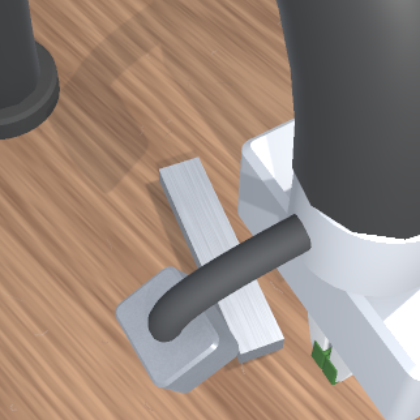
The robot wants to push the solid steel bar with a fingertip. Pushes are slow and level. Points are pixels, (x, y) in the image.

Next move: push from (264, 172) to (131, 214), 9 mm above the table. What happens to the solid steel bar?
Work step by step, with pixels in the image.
In the image, it goes mostly left.
The center of mass is at (218, 255).
The push's line passes above the center of mass.
Pushing left, above the center of mass, turns it counterclockwise.
Answer: It slides, and turns counterclockwise by about 40° (seen from above).
